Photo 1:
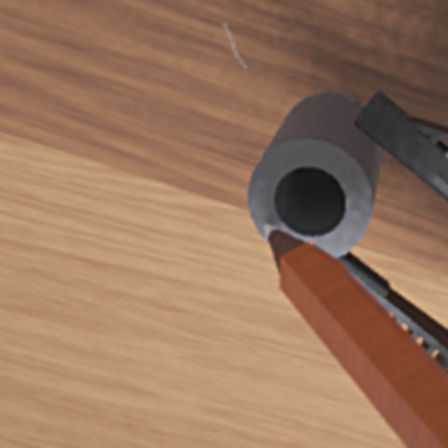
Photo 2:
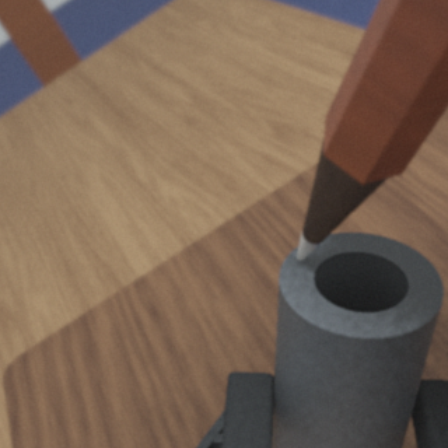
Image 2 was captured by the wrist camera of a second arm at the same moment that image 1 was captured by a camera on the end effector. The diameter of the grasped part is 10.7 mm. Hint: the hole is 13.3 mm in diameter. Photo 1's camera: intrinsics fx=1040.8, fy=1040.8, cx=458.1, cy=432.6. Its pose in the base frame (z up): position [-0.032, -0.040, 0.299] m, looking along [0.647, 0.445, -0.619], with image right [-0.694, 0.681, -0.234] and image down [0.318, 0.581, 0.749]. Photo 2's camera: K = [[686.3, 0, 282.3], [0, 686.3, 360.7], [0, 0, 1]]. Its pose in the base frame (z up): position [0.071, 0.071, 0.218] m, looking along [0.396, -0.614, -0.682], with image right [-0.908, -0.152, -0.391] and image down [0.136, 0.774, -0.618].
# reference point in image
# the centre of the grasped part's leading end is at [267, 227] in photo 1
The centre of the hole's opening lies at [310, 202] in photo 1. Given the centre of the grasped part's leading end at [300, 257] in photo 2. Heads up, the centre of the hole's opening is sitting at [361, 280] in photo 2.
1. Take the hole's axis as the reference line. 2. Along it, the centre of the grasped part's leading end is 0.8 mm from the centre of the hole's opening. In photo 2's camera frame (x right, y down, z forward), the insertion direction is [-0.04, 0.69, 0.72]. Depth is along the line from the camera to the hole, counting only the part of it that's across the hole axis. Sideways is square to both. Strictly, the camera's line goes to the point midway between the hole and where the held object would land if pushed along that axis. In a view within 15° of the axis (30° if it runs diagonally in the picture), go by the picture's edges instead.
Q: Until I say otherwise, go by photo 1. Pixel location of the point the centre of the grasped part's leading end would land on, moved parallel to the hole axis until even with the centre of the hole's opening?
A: [267, 225]
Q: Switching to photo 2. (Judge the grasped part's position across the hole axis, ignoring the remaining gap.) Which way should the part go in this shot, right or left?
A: It should go right.
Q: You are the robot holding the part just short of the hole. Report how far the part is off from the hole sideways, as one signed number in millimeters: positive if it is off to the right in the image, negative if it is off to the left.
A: -9 mm
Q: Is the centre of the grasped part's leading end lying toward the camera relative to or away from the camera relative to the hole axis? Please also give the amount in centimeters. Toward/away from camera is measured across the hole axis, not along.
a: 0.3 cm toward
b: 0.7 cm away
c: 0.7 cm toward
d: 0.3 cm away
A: d
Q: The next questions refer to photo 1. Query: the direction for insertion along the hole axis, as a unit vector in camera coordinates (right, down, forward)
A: [-0.01, -0.49, 0.87]
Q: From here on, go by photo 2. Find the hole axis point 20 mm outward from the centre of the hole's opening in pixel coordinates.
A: [382, 149]
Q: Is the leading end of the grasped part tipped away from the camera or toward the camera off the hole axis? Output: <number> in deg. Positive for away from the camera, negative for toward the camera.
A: +19
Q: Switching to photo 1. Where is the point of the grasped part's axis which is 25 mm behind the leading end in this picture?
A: [308, 274]
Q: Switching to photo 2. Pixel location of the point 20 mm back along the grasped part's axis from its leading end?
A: [350, 168]
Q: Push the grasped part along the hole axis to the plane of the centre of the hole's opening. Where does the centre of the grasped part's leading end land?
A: [300, 262]
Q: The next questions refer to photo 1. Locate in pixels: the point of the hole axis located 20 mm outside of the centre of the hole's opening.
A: [296, 237]
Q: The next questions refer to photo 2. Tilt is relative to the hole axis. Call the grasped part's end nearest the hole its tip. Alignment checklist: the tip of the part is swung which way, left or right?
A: left
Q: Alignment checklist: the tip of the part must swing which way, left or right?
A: right
